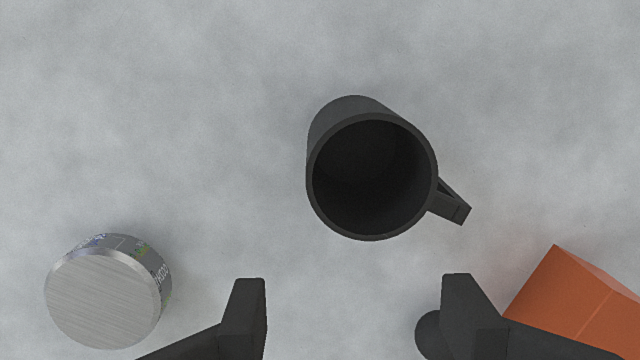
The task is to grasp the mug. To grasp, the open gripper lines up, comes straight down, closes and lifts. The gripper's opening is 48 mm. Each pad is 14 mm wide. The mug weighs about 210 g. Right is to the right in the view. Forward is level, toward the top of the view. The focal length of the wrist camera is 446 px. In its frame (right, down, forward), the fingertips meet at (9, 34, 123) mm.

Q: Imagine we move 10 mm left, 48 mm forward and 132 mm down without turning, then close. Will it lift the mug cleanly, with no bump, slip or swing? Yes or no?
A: No

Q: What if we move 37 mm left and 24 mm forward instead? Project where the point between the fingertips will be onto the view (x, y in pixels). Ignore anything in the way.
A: (214, 223)

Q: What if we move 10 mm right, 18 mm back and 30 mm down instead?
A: (371, 302)

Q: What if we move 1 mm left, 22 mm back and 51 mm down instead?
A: (337, 283)

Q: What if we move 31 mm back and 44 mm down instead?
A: (340, 315)

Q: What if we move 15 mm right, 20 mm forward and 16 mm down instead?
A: (400, 213)

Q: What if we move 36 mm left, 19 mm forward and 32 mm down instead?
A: (237, 200)
